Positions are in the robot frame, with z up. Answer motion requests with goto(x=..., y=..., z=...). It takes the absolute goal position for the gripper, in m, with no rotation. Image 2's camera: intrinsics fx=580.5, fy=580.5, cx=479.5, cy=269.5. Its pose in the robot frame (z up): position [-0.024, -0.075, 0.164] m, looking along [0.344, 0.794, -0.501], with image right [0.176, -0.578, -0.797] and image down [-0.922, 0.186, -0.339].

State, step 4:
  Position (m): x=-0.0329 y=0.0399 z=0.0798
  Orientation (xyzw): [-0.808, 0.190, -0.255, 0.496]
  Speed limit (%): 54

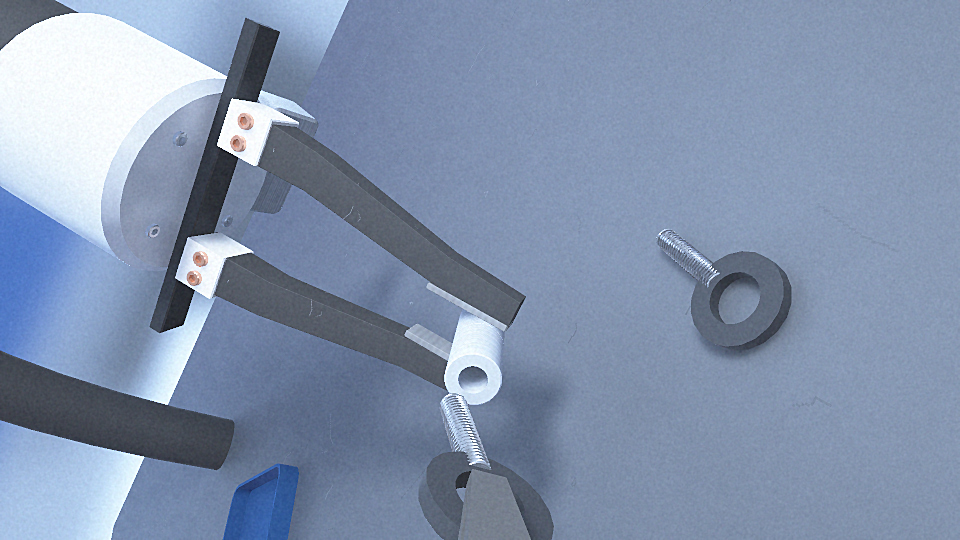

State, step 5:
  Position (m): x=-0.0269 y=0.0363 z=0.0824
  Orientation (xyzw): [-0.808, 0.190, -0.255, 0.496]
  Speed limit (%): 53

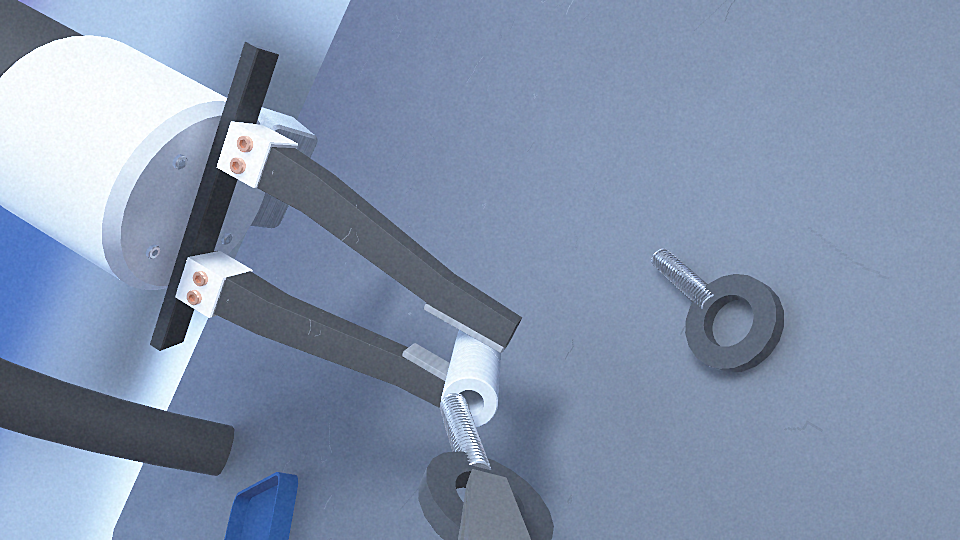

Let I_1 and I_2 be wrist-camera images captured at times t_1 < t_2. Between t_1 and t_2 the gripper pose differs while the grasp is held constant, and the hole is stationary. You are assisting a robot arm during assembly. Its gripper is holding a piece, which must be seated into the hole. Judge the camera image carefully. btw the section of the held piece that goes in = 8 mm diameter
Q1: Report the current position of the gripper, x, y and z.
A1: x=-0.0269 y=0.0363 z=0.0824

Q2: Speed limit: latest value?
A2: 53%
